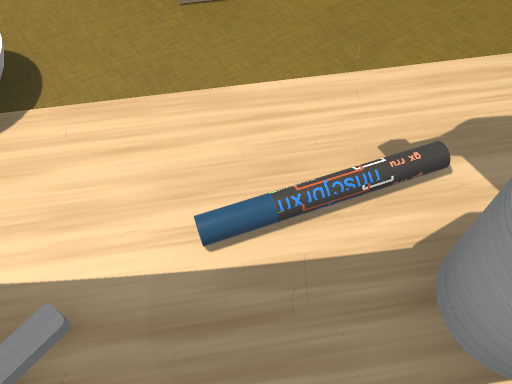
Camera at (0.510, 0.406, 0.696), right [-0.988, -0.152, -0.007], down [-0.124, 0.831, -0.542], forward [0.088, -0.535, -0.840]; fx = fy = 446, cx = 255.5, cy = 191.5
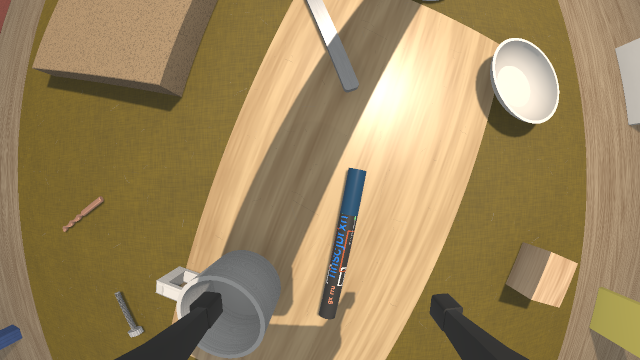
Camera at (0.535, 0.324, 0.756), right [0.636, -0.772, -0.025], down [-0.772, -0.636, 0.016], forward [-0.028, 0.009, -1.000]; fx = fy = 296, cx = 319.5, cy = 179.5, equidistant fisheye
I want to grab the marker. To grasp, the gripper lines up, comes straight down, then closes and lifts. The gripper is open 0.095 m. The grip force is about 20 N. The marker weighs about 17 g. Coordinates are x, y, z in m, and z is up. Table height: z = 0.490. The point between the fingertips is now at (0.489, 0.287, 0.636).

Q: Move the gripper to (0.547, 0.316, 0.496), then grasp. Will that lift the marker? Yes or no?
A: Yes
